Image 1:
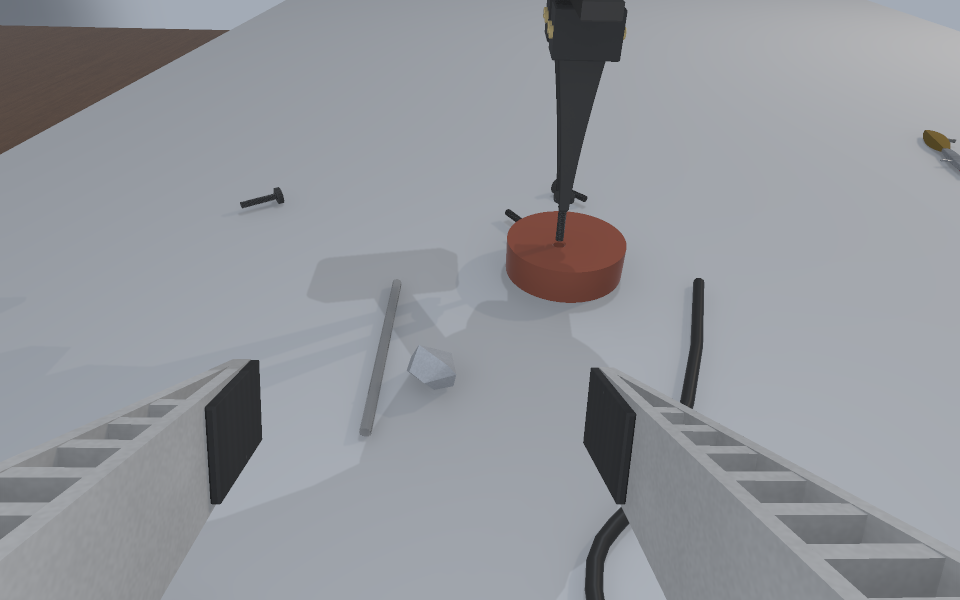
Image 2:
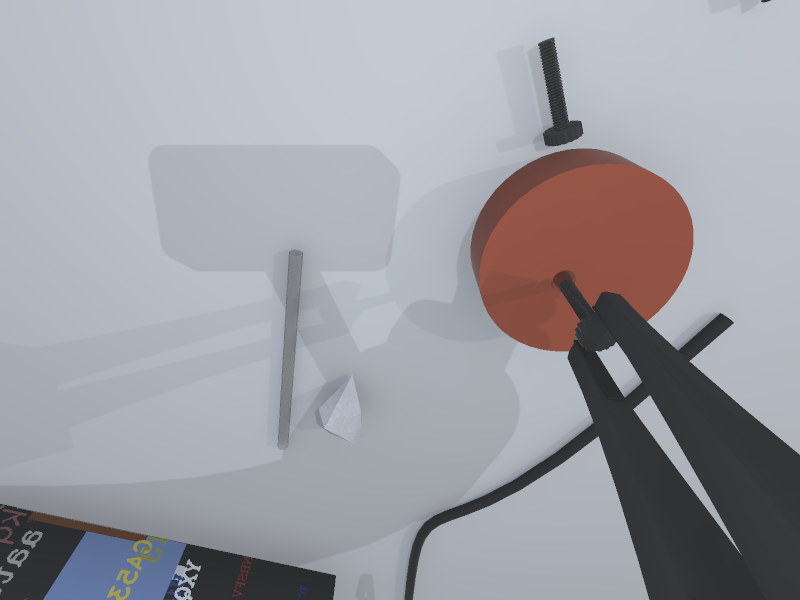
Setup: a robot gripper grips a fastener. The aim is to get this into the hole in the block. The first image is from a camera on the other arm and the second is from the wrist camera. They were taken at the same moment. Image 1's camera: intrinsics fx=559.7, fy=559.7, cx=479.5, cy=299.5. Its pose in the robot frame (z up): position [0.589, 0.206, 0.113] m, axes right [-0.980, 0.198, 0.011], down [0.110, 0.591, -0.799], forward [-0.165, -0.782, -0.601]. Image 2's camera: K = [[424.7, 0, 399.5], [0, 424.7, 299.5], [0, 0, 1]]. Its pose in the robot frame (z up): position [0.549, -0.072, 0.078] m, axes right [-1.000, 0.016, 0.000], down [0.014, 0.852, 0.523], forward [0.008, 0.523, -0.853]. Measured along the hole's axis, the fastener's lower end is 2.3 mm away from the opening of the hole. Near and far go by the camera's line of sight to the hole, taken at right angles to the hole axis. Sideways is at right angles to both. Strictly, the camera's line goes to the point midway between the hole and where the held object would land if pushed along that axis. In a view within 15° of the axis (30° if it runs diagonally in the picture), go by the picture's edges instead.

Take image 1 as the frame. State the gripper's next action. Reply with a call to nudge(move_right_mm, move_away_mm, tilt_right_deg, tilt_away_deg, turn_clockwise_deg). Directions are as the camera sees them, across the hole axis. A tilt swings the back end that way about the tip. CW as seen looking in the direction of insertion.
nudge(0.0, 0.0, 0, 0, 0)
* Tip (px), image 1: (559,239)
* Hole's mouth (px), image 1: (558,243)
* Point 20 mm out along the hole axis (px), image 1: (563,206)
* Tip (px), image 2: (566,285)
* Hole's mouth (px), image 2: (563,281)
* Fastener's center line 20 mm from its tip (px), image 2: (594,326)
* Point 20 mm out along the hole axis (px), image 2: (590,321)
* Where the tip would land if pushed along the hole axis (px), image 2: (563,281)
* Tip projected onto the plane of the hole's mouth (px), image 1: (558,243)

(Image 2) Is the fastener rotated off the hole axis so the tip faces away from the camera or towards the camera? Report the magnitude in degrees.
0 deg
